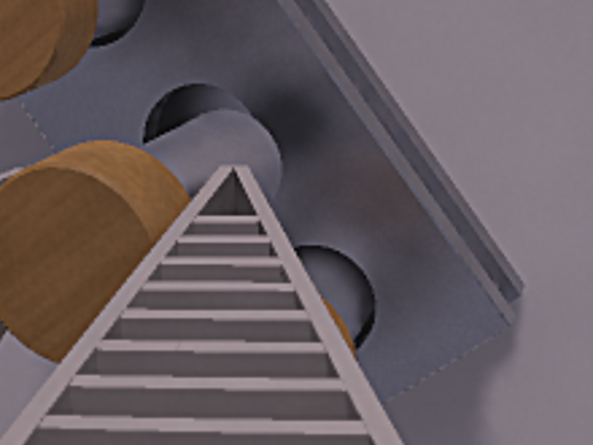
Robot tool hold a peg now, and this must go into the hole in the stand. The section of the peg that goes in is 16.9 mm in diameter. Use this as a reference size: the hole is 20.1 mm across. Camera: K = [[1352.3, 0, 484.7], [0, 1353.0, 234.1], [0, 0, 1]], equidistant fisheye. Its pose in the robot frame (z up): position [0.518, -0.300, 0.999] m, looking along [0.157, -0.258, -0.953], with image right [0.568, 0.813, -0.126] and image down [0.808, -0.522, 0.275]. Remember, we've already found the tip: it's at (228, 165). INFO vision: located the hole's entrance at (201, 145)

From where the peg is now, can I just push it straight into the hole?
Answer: Not yet. Tilt the peg's back end 3° to the right, pivoting on its tip. Move the peg 9.4 mm to the left. Then push it straight in.
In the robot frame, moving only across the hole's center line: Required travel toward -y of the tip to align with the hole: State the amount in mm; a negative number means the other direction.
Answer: 7.9
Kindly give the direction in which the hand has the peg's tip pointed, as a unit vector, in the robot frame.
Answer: [0.03, 0.04, -1.00]
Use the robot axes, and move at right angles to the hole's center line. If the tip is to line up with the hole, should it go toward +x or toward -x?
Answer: -x
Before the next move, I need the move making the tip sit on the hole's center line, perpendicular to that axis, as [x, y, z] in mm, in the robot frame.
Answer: [-5.1, -7.9, 0.0]
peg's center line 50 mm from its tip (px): (75, 262)
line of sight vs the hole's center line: 23°
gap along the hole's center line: 15.0 mm
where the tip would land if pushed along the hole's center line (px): (256, 144)
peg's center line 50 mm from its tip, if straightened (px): (96, 264)
